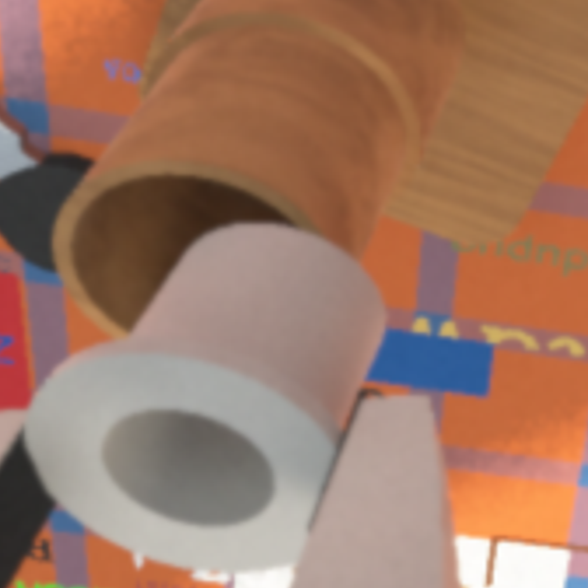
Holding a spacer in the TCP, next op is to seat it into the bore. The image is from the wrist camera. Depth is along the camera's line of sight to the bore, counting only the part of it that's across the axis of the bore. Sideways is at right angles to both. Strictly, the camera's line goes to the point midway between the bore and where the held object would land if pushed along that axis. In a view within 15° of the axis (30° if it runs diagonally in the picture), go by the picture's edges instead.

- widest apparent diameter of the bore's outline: 260 px
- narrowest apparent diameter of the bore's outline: 178 px
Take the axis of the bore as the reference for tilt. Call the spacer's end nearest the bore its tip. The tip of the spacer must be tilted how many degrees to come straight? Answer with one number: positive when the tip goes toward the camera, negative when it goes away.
-2°
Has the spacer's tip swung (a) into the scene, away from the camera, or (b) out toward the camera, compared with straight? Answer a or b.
b
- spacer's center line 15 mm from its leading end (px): [223, 407]
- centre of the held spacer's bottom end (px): [282, 303]
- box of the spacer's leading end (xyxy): [177, 223, 385, 377]
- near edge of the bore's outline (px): [241, 188]
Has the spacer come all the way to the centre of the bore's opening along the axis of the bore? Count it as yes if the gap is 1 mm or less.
no
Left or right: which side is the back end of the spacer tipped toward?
Left
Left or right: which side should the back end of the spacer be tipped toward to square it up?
Right
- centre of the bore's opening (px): [199, 272]
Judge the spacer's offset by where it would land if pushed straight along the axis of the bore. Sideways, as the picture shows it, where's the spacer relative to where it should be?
Too far right
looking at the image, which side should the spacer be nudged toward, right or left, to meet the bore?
left
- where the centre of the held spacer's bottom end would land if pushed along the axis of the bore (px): [297, 272]
